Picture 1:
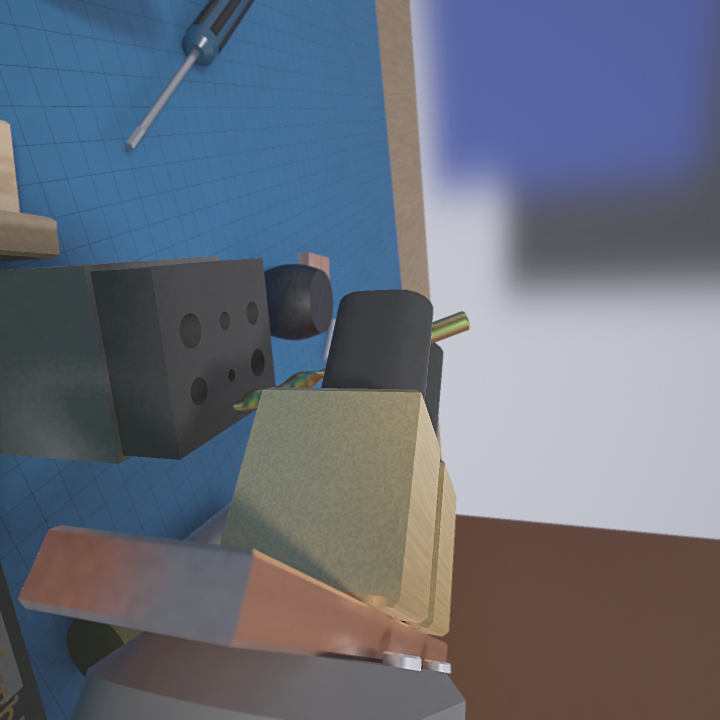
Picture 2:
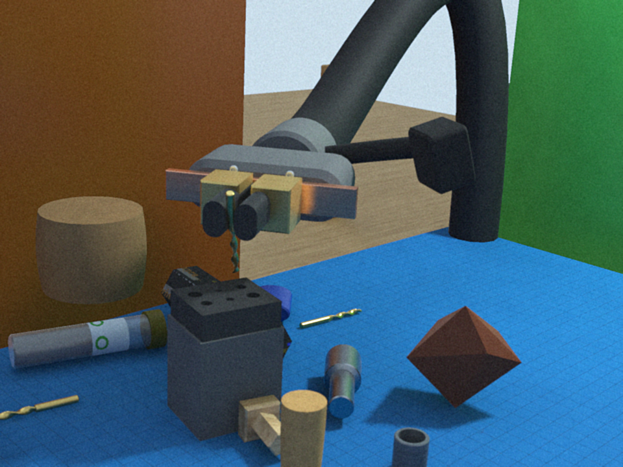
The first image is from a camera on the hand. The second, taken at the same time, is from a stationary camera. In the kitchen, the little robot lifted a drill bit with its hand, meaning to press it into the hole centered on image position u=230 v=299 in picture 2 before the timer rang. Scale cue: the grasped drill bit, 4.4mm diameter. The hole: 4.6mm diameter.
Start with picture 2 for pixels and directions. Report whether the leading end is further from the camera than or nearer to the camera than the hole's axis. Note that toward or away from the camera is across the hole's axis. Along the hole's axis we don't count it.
further

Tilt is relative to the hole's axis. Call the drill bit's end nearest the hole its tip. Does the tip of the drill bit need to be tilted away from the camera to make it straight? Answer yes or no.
no

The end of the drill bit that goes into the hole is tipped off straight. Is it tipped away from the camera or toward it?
away

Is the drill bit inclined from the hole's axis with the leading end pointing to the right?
yes

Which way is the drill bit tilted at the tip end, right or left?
Right

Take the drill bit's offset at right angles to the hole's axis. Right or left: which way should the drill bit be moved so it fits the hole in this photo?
left

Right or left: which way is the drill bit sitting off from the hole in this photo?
right
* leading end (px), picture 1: (236, 405)
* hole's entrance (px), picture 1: (224, 321)
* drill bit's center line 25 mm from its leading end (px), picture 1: (338, 367)
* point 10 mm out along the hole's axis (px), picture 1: (261, 320)
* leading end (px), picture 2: (235, 271)
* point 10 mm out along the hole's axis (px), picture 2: (230, 281)
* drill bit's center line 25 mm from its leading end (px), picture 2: (233, 236)
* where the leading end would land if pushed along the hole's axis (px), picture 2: (235, 285)
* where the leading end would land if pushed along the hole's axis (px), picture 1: (205, 404)
